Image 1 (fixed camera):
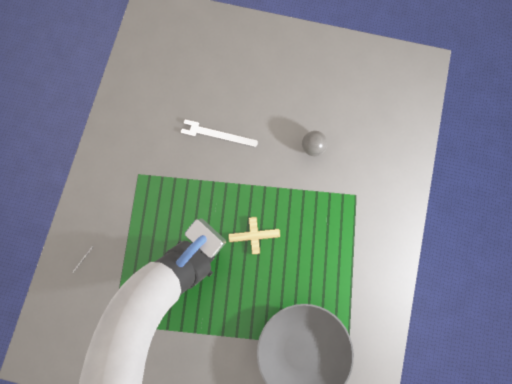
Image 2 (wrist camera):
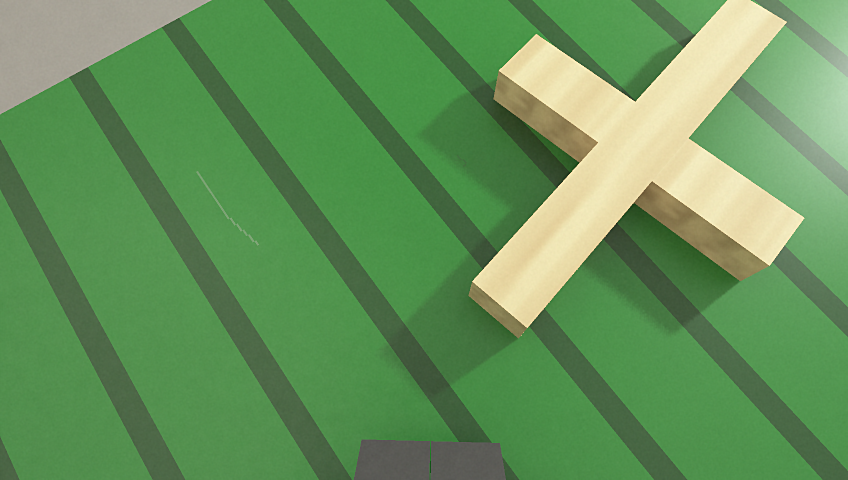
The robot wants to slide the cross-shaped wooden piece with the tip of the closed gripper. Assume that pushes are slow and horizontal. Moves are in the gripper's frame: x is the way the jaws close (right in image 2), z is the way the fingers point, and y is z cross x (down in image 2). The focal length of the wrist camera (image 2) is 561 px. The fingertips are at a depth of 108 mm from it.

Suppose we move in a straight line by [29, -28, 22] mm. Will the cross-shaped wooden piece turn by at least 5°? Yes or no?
No

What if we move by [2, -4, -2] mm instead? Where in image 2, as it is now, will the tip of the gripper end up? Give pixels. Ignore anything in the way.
[439, 454]
